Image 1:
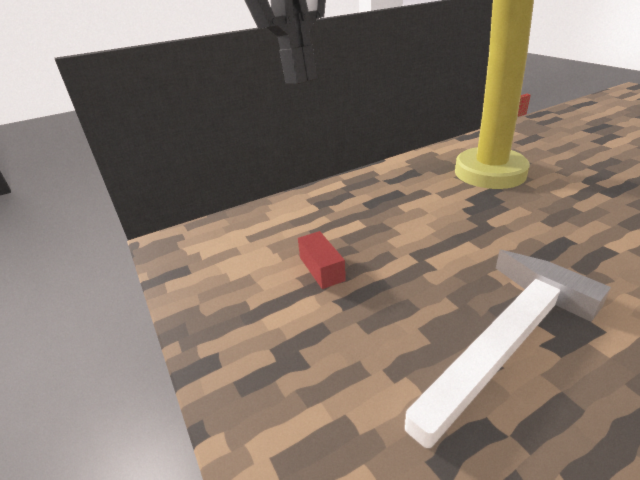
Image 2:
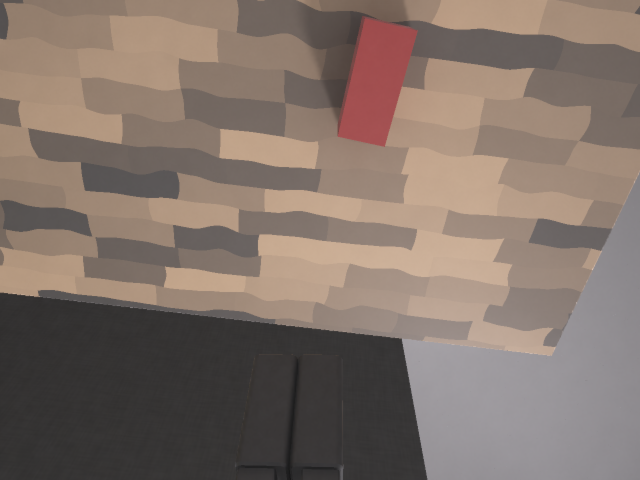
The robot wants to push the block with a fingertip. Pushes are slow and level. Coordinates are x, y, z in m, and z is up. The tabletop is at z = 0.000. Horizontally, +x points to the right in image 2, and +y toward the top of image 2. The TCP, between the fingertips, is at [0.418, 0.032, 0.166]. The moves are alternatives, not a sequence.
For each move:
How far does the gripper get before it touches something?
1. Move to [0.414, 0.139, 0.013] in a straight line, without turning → All the way
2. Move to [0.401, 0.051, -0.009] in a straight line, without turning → About 0.166 m
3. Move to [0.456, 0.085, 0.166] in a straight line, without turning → All the way
